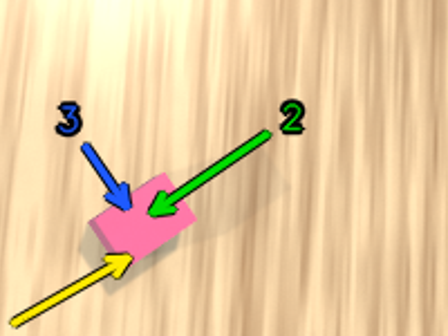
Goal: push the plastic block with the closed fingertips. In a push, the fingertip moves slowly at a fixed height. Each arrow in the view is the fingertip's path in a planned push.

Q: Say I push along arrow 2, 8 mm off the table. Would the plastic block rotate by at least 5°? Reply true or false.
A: false
